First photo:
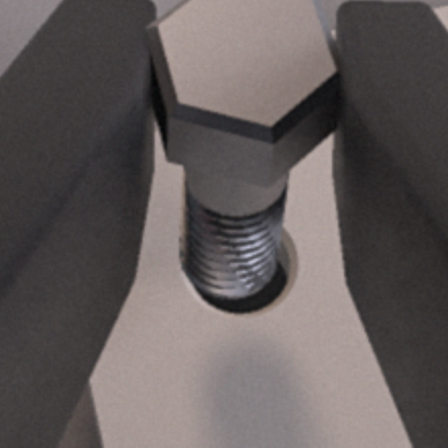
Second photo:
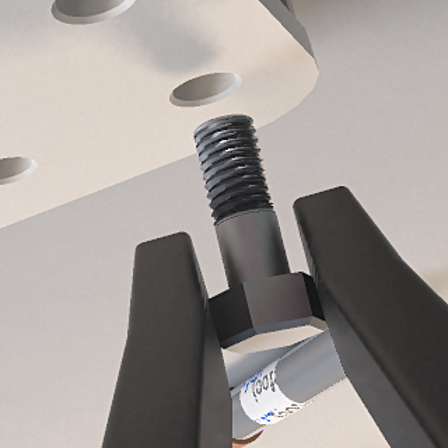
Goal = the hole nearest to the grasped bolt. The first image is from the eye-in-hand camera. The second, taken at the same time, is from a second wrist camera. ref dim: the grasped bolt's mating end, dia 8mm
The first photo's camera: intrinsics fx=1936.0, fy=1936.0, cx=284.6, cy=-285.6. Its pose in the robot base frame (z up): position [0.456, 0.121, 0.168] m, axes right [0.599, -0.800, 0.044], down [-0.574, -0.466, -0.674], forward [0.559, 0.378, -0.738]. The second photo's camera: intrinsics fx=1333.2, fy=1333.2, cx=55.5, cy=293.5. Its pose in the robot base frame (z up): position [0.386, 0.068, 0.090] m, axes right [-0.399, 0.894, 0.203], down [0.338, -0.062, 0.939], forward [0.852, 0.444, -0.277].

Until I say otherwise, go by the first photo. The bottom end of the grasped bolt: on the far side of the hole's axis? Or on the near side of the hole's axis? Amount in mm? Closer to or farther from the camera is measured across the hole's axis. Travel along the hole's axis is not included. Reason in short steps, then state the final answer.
The first photo: tip at (228, 254), hole at (239, 262)
The second photo: tip at (222, 126), hole at (205, 90)
Let g be the gap along the axis, d the offset away from the first photo's camera, and s the offset to the right in the first photo
s ≈ -0.9 mm
In the first photo it looks 0.6 mm out along the axis: 0.45 g + 0.89 d + 0.01 s = 0.6
In the second photo it looks 4.9 mm out along the axis: 0.92 g + 0.39 d - 0.01 s = 4.9
Solving: g = 6.4 mm, d = -2.6 mm
=> 2.6 mm to the near side
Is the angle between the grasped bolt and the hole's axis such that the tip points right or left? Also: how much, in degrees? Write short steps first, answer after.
Tip at (228, 254)
20 mm back along its center line: (240, 114)
If it were straight, that would be at (235, 121)
The difference has a component of 5.4 px right
At about 14.16 px/mm, that's 5.4 / 14.16 = 0.4 mm
Its back end leans asin(0.4 / 20) = 1° that way, so its tip points left
=> 1° left
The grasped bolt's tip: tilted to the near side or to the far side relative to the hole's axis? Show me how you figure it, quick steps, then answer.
If it were straight, the grasped bolt would be seen about 27° from end-on
It's seen about 29° from end-on
Its back end leans 29 - 27 = 2° to the far side, so its tip points to the near side
=> Near side
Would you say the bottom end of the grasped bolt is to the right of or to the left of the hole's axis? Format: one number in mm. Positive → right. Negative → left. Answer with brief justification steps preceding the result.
Tip at (228, 254), hole at (239, 262)
Gap along the axis ≈ 6.4 mm
Pushed straight in, it lands at (226, 291)
Its miss has a component of 11.2 px left
Scale that way ≈ 12.34 px/mm
Offset = 11.2 / 12.34 = 0.9 mm
=> -0.9
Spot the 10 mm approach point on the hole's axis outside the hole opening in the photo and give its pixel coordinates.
(243, 202)
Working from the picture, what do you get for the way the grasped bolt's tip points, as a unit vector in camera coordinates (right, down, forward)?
[-0.06, 0.70, 0.72]
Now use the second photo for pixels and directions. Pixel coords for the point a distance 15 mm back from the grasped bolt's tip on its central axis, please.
(249, 237)
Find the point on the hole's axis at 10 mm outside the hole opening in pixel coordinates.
(223, 160)
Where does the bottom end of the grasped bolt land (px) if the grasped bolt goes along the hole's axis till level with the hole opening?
(210, 80)
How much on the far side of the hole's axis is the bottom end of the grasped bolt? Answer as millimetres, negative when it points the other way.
-2.6
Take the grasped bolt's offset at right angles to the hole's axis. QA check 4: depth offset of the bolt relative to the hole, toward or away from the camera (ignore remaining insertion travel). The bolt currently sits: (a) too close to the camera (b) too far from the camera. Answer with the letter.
a
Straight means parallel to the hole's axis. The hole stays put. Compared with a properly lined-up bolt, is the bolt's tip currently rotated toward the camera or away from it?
The tip is rotated 2° toward the camera.
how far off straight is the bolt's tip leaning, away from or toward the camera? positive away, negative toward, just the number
-2°
